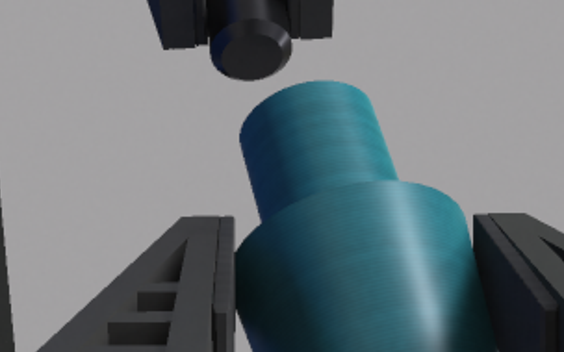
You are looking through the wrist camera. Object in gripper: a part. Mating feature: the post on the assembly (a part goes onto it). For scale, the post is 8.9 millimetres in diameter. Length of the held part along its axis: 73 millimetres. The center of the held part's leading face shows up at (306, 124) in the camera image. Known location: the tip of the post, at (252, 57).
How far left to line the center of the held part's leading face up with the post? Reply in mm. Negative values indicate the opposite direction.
+4.4
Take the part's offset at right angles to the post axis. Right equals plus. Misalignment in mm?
4.4 mm
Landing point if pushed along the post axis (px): (293, 54)
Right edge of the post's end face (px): (282, 52)
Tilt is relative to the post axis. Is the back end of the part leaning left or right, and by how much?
Right, 6°
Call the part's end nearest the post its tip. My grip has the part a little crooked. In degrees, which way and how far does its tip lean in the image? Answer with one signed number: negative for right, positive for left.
6°
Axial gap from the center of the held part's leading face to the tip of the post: 10.9 mm
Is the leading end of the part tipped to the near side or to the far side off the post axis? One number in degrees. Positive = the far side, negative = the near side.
-8
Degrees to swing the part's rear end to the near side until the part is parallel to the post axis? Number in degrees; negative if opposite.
+8
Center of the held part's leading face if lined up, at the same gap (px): (262, 127)
